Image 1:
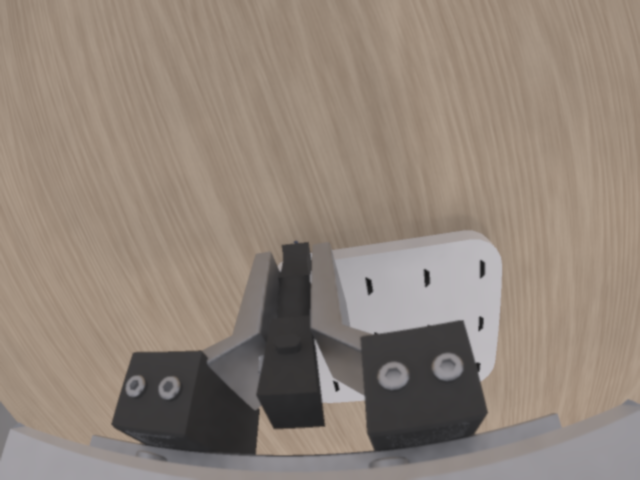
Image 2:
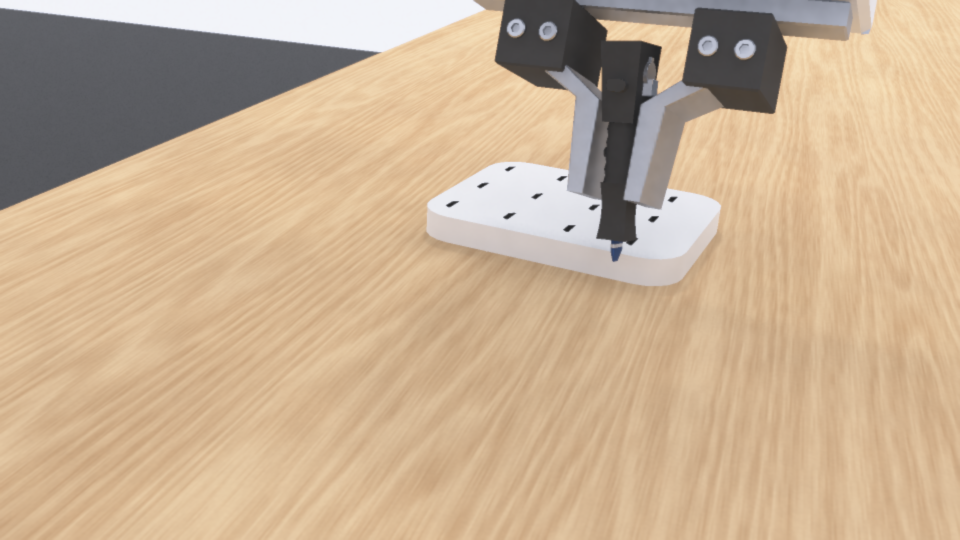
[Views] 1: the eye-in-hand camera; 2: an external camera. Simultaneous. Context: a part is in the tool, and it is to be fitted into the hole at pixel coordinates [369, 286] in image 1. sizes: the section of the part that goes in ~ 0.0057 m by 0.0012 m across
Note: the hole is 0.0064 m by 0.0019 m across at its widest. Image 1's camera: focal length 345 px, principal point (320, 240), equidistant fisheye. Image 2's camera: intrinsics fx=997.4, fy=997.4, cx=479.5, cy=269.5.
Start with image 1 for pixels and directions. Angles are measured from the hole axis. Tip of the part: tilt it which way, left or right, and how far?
10° to the right

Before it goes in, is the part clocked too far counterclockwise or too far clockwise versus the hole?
clockwise

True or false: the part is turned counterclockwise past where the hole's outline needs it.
False

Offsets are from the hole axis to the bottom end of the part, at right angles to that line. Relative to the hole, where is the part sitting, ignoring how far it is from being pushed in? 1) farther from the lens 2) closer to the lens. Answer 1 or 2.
2

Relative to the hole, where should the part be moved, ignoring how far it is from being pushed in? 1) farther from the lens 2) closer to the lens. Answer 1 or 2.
1

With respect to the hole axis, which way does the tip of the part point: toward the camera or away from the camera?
toward

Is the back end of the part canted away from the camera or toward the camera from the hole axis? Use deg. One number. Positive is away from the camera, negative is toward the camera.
11
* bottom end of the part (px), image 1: (297, 243)
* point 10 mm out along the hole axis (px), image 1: (369, 304)
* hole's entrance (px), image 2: (568, 228)
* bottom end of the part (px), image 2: (614, 261)
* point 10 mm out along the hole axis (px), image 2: (572, 191)
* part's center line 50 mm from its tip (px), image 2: (631, 50)
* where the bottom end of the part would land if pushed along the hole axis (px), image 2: (614, 262)
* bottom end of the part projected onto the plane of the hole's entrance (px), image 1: (297, 243)
